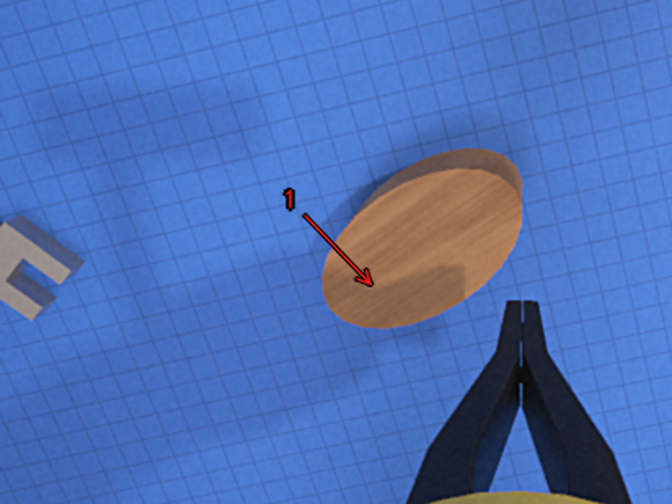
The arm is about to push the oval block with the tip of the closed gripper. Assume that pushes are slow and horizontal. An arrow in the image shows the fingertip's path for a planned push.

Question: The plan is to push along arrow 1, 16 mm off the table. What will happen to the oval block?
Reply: It slides, and turns counterclockwise by about 30° (seen from above).
